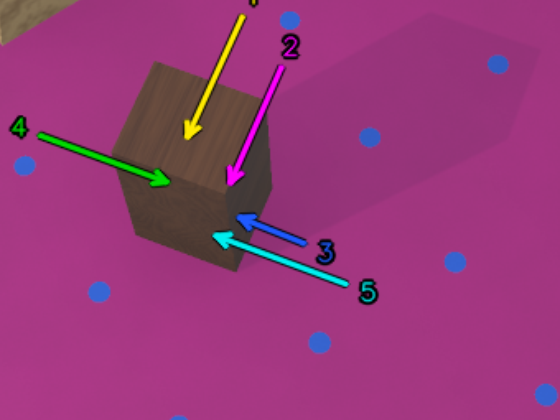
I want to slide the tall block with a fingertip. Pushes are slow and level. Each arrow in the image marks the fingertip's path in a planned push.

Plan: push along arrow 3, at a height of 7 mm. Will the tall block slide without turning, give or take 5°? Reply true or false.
true
